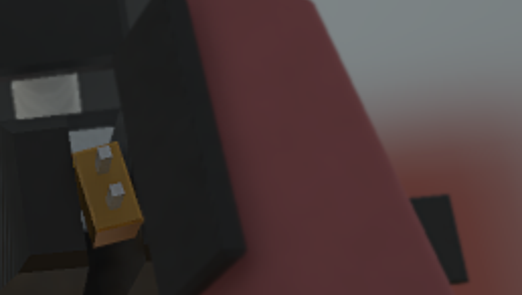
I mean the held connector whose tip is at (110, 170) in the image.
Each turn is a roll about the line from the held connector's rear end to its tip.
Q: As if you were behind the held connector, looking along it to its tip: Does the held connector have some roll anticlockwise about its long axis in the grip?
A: No
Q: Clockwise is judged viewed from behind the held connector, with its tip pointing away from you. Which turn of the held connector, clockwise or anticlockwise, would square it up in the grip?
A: Anticlockwise
